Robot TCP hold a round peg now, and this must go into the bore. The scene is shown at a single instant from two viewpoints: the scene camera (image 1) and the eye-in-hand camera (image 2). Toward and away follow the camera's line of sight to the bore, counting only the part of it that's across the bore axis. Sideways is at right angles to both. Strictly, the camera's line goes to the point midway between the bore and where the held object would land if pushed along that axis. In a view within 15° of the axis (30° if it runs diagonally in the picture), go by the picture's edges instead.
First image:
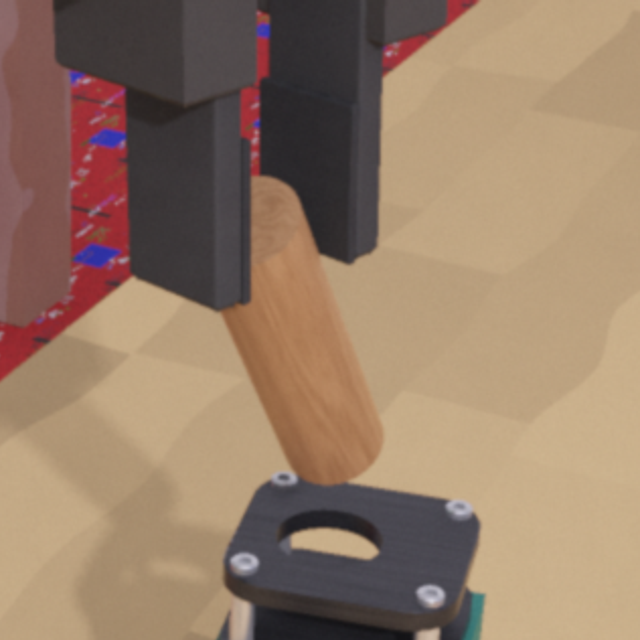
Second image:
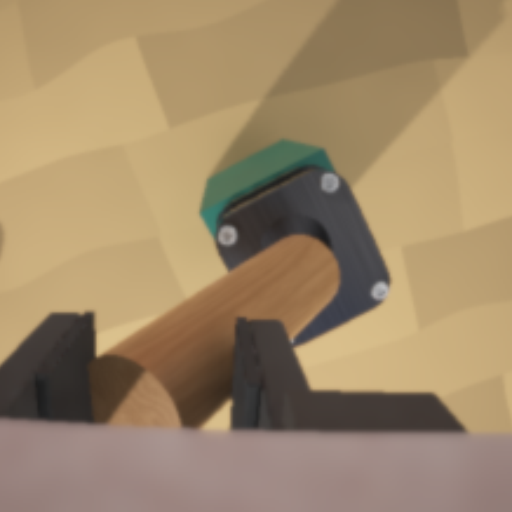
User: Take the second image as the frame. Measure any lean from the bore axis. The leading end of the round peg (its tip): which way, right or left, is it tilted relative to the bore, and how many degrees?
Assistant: Right, 29°
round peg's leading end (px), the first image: (333, 441)
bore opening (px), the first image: (329, 537)
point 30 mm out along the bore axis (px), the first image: (337, 414)
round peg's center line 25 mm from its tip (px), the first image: (306, 373)
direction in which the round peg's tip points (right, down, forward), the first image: [0.27, 0.52, 0.81]
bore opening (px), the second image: (296, 249)
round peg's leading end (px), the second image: (302, 272)
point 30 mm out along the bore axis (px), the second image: (311, 275)
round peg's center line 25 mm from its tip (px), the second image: (261, 305)
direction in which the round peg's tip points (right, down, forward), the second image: [0.50, -0.43, 0.75]
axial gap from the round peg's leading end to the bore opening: 25 mm
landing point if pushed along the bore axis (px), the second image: (291, 251)
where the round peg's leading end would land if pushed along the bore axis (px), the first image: (327, 541)
